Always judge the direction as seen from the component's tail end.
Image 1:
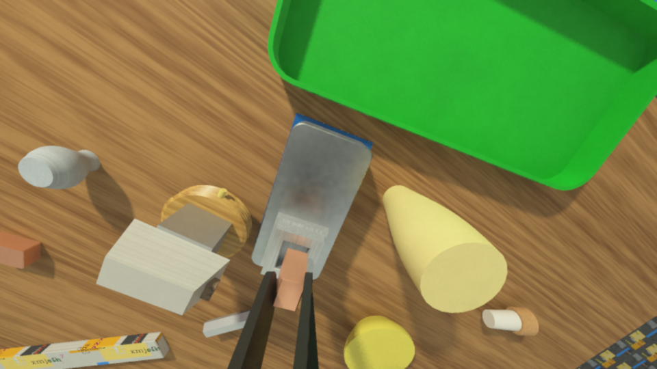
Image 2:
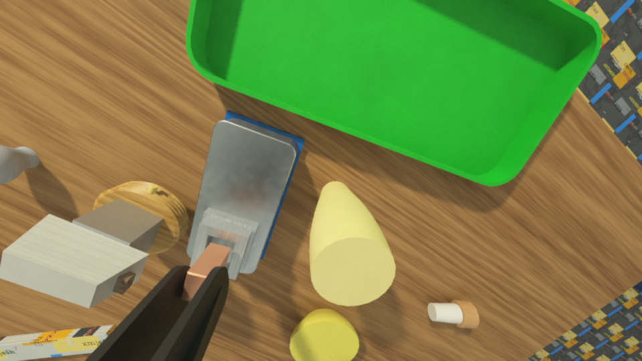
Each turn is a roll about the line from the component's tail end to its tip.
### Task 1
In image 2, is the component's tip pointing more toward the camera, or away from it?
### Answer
Away
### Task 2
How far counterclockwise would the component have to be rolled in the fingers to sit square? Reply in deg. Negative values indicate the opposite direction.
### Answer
+17
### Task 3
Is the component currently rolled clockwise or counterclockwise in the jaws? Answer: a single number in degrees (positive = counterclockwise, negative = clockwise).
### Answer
-17
